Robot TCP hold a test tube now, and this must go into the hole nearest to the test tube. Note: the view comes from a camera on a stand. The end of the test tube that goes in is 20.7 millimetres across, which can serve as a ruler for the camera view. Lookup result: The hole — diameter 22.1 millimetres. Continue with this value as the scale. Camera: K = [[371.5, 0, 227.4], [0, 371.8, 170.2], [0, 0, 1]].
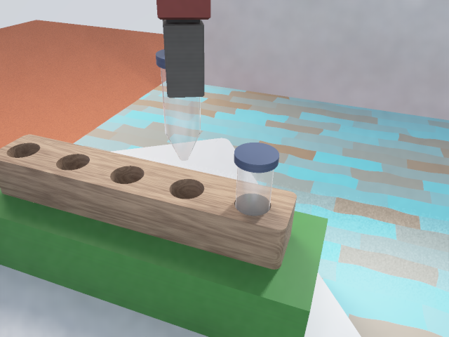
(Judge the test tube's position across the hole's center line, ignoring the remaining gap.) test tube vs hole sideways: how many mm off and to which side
1 mm, left
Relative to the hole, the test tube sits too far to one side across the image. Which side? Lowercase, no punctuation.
left
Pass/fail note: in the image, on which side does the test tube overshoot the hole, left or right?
Left
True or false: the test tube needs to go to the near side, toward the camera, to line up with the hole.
True
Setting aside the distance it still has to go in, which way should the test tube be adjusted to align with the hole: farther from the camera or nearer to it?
Nearer
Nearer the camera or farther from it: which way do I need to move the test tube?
Nearer the camera.
